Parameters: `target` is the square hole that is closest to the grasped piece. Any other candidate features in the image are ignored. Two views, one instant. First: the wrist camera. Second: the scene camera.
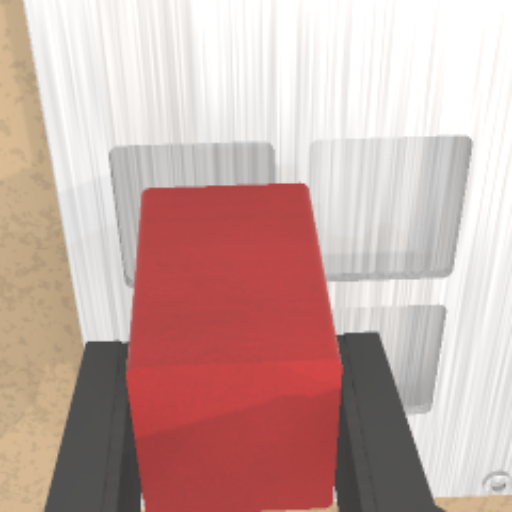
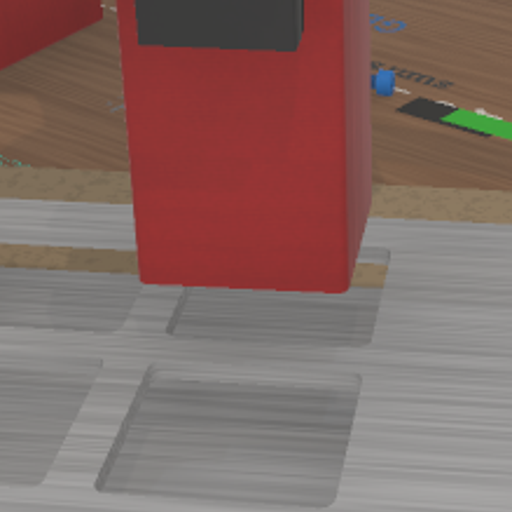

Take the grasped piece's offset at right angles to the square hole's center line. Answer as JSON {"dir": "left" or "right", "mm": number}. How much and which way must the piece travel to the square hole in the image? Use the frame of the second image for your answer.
{"dir": "right", "mm": 3.0}

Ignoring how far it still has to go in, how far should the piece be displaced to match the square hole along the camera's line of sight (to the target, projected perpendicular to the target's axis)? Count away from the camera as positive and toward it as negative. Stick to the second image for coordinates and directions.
+5.3 mm

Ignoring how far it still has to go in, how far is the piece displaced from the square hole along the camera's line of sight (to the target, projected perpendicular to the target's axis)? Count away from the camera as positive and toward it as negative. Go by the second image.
-5.3 mm

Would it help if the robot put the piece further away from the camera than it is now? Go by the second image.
Yes
